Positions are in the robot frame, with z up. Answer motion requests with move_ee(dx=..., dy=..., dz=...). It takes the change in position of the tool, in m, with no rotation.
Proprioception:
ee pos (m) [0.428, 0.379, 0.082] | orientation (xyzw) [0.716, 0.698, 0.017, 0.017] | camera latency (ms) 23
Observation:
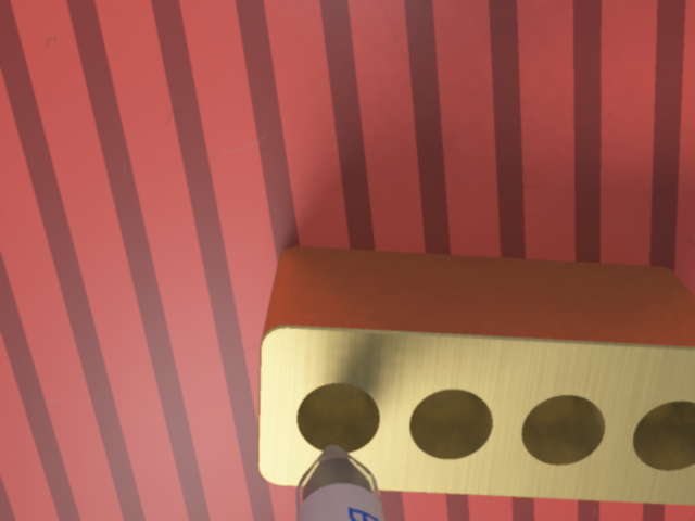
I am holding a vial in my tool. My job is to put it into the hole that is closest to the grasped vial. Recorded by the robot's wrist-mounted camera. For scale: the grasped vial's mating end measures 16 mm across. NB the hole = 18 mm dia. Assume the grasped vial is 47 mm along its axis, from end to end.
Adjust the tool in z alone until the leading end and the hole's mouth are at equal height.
move_ee(dx=0.000, dy=0.000, dz=-0.005)

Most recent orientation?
[0.716, 0.698, 0.017, 0.017]
